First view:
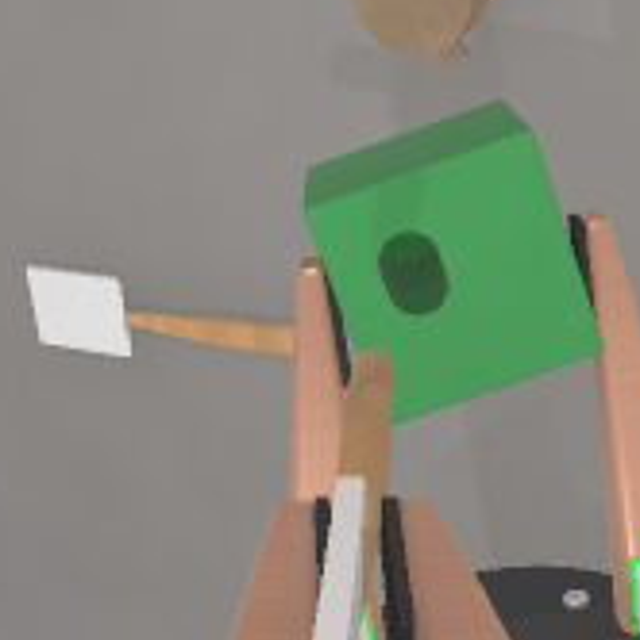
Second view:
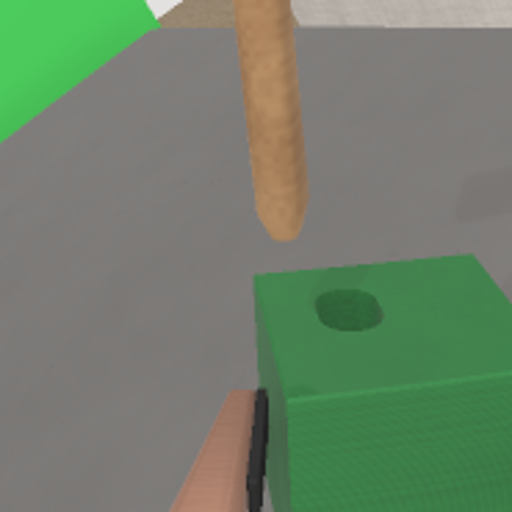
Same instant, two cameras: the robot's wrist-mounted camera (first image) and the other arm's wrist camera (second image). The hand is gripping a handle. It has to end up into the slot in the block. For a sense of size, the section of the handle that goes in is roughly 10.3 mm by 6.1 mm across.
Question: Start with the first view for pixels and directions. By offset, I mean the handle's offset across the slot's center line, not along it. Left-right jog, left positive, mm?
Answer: -8.5 mm
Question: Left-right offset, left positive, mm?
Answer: 8.5 mm
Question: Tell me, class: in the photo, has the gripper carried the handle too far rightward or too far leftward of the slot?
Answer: It has carried it too far leftward.
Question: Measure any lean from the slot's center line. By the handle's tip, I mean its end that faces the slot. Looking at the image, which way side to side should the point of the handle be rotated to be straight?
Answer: Left
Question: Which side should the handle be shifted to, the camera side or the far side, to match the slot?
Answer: The camera side, 9.4 mm.
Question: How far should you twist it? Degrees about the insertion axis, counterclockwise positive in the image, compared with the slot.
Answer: +20
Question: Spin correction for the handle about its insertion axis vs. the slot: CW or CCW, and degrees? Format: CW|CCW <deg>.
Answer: CCW 20
